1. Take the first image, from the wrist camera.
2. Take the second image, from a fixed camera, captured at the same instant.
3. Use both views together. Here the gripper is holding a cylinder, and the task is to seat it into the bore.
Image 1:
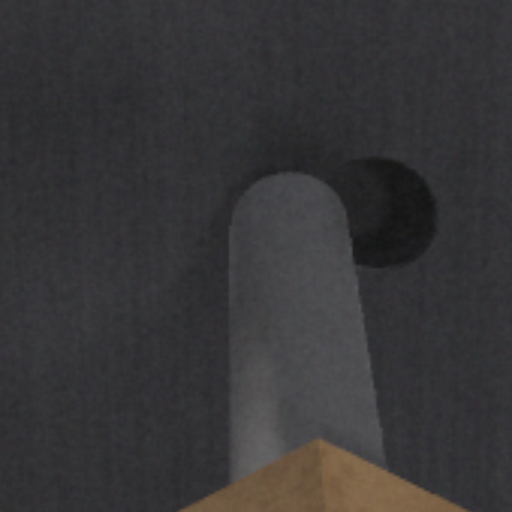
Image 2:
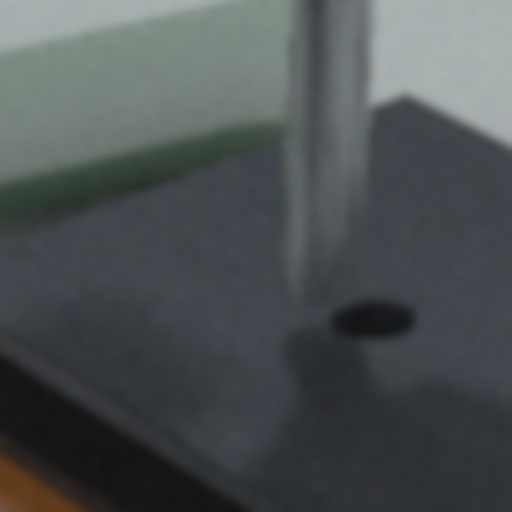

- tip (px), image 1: (289, 226)
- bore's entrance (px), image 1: (375, 215)
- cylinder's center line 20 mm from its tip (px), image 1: (296, 321)
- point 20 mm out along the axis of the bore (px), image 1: (374, 306)
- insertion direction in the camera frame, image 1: [0.06, -0.28, 0.96]
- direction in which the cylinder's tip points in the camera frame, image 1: [-0.02, -0.27, 0.96]
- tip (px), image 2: (319, 290)
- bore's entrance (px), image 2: (374, 319)
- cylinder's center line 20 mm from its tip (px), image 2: (325, 163)
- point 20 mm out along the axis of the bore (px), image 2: (372, 196)
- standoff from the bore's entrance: 7 mm
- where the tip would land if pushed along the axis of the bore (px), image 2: (320, 333)
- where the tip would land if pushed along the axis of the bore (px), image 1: (292, 197)

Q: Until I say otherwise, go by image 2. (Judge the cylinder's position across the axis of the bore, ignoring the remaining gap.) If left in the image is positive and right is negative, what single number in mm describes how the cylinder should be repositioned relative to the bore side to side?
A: -8 mm

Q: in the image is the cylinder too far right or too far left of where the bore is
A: too far left

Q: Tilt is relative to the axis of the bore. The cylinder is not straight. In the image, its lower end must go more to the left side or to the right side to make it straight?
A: right

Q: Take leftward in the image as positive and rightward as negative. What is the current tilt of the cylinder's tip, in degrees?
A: 4°

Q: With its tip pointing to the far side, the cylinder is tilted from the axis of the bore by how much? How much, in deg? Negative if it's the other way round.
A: -3

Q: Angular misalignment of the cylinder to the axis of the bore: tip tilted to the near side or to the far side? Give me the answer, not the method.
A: near side

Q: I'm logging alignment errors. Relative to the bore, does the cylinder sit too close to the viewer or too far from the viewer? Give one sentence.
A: It sits too close to the viewer.
